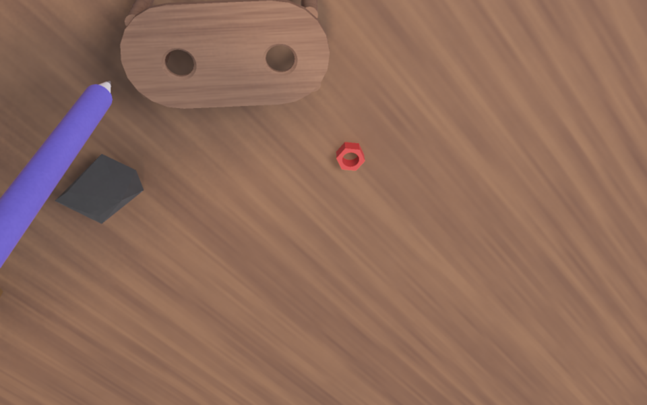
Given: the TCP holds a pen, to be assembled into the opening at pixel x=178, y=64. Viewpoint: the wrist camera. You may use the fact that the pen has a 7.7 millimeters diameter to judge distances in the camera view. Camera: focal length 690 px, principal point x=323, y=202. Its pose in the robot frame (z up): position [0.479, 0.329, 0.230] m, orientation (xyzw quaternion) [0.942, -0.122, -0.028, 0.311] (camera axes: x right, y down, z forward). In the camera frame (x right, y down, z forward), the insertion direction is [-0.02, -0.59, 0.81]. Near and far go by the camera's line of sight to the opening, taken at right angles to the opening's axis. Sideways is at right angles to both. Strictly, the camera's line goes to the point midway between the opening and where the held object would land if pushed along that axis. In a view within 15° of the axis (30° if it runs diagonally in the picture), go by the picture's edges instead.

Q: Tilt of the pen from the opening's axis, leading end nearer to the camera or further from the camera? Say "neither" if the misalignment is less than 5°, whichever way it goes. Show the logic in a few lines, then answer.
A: Leading end at x=109, y=82
50 mm back along its center line: x=48, y=165
If it were straight, that would be at x=60, y=178
The difference has a component of 7.2 px nearer to the camera
At about 3.39 px/mm, that's 7.2 / 3.39 = 2.1 mm
Its tail end leans asin(2.1 / 50) = 2° that way, so its leading end points further from the camera
Answer: neither
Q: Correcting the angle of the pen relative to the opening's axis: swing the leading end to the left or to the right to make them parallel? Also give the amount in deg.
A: 4° left
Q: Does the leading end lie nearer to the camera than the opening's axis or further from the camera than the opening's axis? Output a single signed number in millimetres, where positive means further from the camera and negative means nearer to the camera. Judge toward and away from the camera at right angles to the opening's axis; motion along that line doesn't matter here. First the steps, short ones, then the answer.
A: Leading end at x=109, y=82, opening at x=178, y=64
Gap along the axis ≈ 9.2 mm
Pushed straight in, it lands at x=116, y=68
Its miss has a component of 29.0 px further from the camera
Scale that way ≈ 2.93 px/mm
Offset = 29.0 / 2.93 = 9.9 mm
Answer: 9.9
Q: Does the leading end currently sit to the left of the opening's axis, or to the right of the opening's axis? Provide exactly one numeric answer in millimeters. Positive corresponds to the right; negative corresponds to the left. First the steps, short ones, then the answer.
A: Leading end at x=109, y=82, opening at x=178, y=64
Gap along the axis ≈ 9.2 mm
Pushed straight in, it lands at x=116, y=68
Its miss has a component of 56.3 px to the left
Scale that way ≈ 3.46 px/mm
Offset = 56.3 / 3.46 = 16.3 mm
Answer: -16.3
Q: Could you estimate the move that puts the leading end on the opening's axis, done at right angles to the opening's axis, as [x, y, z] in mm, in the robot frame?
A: [18.7, -3.8, 0.0]
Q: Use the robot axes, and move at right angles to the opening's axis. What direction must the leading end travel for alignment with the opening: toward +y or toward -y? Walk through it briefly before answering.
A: Move to the right ≈ 16.3 mm, along [0.74, -0.68, 0.00]
Move further from the camera ≈ -9.9 mm, along [-0.68, -0.74, 0.00]
y: 16.3 × -0.68 + -9.9 × -0.74 = -3.8 mm
Answer: -y
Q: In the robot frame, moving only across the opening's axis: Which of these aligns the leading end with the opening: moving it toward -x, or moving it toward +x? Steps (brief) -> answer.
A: Move to the right ≈ 16.3 mm, along [0.74, -0.68, 0.00]
Move further from the camera ≈ -9.9 mm, along [-0.68, -0.74, 0.00]
x: 16.3 × 0.74 + -9.9 × -0.68 = 18.8 mm
Answer: +x
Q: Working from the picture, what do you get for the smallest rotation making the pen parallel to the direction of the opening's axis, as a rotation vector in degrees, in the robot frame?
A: [5, 1, 0]
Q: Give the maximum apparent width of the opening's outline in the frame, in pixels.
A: 30
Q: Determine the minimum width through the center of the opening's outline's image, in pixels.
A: 26
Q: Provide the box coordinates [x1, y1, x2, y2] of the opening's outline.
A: [164, 51, 193, 77]
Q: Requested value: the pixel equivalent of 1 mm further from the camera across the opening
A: 3.0
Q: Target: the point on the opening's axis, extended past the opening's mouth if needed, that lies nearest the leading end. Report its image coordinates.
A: x=174, y=78
